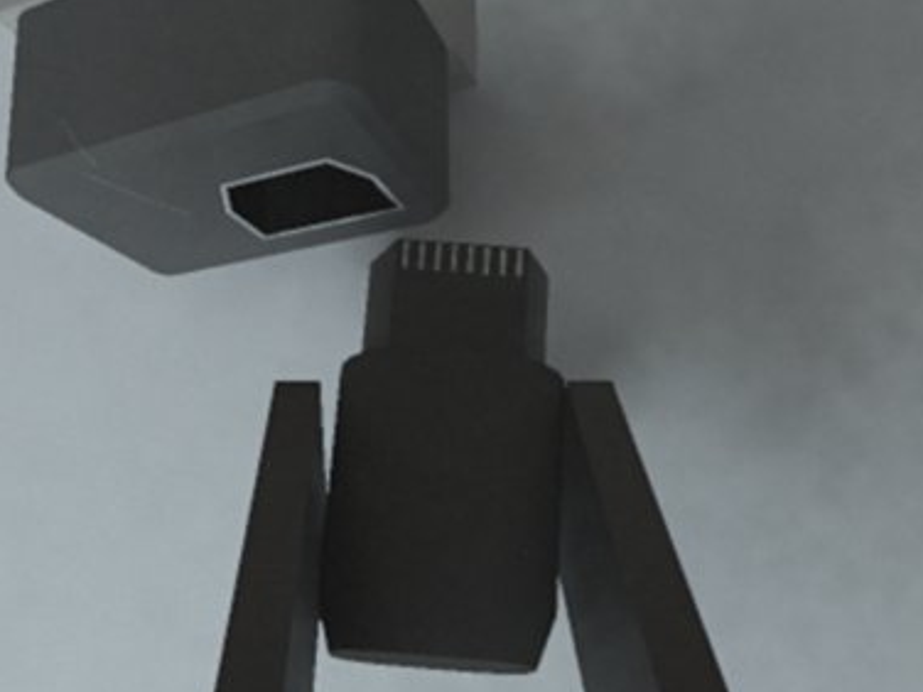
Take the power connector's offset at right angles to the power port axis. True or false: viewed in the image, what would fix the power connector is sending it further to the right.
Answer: False
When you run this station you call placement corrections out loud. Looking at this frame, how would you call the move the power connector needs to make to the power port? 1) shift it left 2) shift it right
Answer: 1
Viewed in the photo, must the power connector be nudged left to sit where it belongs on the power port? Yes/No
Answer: Yes
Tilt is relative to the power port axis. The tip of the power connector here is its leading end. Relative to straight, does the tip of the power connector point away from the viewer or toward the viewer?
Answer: away
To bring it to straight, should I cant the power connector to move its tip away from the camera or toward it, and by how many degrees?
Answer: Tip toward the camera, 6.2°
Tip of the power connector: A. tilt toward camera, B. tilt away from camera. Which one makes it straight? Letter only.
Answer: A
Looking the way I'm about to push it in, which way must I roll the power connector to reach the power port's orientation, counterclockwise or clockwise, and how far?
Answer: Counterclockwise, 24.8°.
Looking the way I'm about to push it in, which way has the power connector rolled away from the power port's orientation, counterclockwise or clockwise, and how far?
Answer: Clockwise, 24.8°.
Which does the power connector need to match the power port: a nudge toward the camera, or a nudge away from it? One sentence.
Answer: It needs a nudge away from the camera.
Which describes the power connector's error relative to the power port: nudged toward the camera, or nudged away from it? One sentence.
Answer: It's nudged toward the camera.
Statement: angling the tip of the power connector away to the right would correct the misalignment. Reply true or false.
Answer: false
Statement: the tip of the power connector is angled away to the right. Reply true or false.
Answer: true
